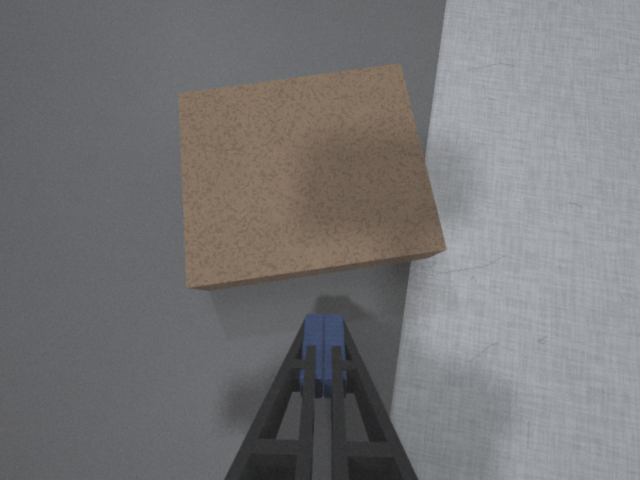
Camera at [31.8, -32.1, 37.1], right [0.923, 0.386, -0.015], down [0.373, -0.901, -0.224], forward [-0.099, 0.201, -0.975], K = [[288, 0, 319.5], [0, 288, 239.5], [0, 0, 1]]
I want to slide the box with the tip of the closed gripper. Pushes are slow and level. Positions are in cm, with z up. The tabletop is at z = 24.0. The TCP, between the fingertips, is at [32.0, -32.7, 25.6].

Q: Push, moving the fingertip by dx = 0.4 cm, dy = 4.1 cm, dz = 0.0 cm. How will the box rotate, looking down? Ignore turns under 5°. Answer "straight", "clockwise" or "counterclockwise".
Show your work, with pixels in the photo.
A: The push goes from [324, 323] to [370, 231].
In the photo, it goes mostly up.
The center of mass is at [304, 176]. Projected to the push's height, it's at [303, 171].
The push's line passes right of the center of mass.
Pushing up, right of the center of mass, turns it counterclockwise.
Answer: counterclockwise
